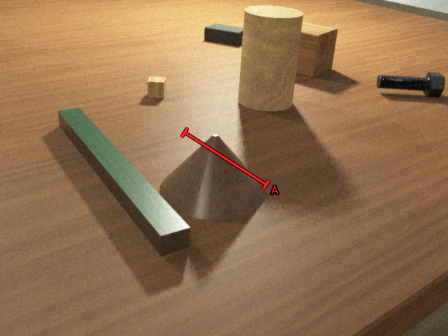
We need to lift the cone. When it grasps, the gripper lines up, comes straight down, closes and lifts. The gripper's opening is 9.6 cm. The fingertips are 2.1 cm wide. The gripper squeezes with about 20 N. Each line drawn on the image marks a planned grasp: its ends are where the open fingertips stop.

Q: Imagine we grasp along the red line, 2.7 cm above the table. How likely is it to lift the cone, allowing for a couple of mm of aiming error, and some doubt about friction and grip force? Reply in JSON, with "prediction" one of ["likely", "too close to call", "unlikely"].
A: {"prediction": "unlikely"}
